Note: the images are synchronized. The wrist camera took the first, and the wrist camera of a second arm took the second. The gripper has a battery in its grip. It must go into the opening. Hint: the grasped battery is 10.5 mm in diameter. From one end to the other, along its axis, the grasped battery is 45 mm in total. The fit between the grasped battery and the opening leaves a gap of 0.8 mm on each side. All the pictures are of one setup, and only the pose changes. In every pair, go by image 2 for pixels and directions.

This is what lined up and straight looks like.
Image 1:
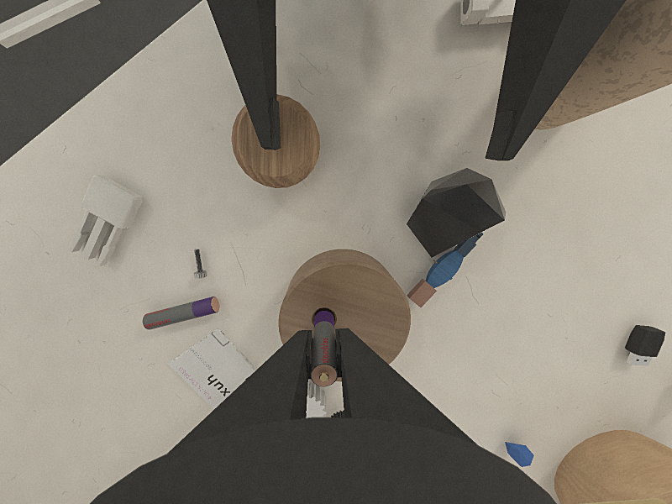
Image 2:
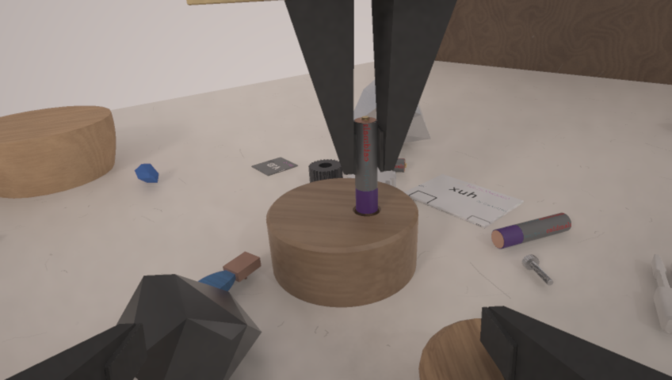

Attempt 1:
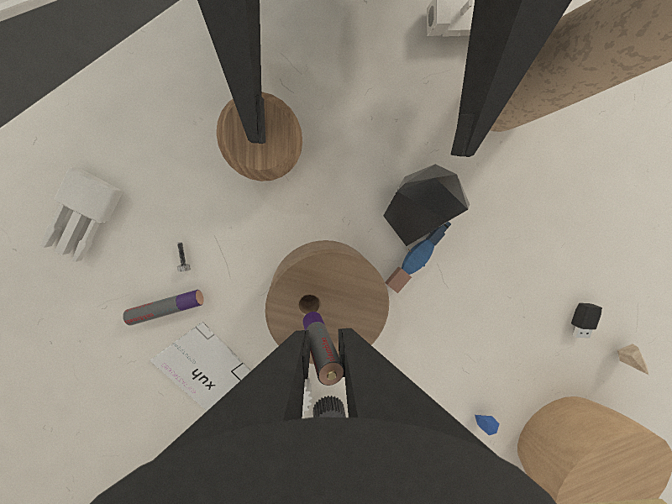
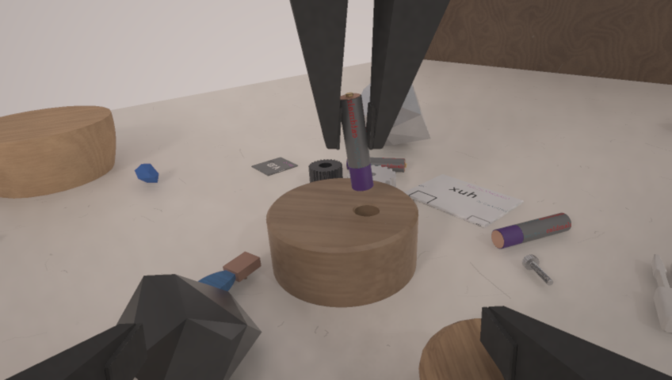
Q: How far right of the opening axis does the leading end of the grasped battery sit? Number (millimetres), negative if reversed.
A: -2
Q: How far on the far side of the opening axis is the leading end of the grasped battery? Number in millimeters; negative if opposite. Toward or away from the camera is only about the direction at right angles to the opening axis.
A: 4
